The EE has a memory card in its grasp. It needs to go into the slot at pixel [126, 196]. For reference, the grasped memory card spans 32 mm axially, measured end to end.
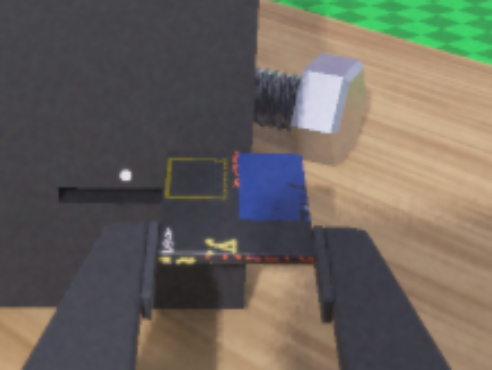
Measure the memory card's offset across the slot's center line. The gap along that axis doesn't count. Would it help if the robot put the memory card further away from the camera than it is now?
Yes
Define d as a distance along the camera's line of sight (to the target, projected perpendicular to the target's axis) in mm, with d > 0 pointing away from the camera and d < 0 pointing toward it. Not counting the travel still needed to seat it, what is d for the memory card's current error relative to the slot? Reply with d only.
-10
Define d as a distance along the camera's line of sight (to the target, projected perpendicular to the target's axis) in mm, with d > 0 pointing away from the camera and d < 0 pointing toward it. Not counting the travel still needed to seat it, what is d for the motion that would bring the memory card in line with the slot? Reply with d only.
10
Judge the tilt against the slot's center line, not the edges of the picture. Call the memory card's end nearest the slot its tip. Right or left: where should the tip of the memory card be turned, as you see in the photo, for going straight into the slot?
left
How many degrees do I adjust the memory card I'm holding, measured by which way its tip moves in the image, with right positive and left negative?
-1.8°
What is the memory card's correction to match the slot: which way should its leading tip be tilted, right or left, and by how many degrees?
Left, 1.8 degrees
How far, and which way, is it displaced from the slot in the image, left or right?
20 mm right
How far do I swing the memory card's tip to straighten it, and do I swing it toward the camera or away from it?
3.2°, away from the camera
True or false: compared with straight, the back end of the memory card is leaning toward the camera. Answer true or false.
false
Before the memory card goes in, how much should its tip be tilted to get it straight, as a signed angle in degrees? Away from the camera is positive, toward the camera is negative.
+3.2°
